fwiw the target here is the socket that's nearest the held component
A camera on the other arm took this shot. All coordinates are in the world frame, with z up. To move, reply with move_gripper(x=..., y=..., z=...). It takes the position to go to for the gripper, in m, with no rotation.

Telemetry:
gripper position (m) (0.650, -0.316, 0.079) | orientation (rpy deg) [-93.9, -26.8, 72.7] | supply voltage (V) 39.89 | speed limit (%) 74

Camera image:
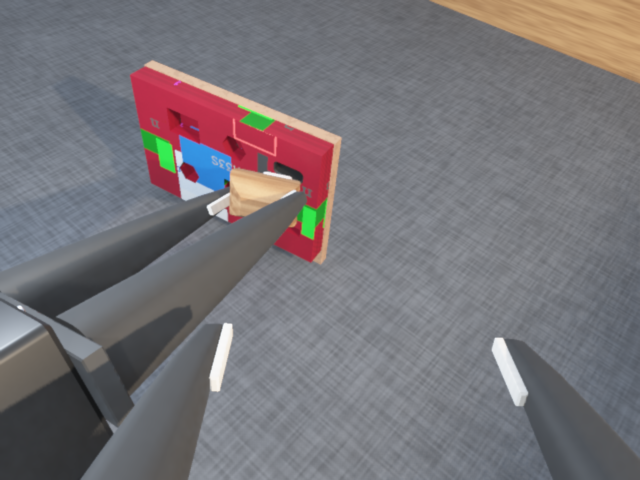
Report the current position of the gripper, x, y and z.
(0.650, -0.316, 0.079)
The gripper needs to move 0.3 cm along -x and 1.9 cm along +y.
move_gripper(x=0.647, y=-0.297, z=0.079)
